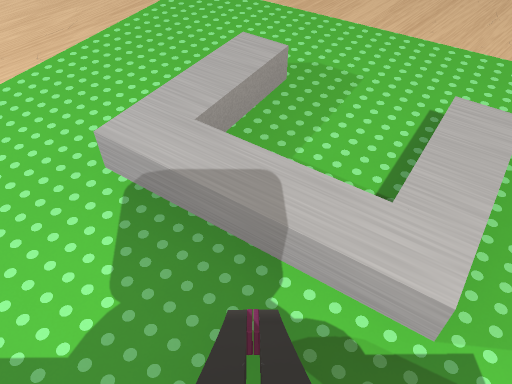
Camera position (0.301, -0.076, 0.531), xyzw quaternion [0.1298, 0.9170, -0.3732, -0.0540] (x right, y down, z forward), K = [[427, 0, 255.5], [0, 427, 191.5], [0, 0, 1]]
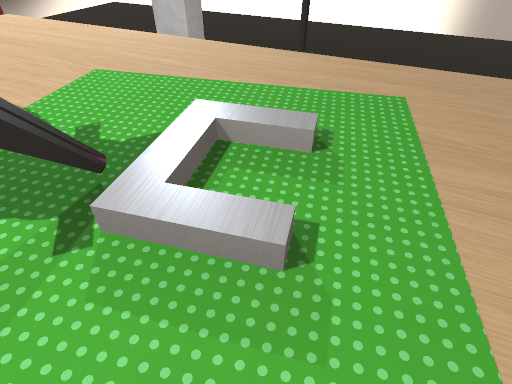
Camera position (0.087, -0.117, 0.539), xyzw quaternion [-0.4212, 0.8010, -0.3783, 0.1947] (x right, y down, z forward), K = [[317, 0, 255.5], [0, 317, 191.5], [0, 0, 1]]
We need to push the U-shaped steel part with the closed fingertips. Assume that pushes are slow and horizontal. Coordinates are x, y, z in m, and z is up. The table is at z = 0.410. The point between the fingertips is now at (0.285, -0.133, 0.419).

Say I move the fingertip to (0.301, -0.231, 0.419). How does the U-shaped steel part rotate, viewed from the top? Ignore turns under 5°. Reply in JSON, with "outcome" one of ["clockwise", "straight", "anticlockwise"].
{"outcome": "clockwise"}
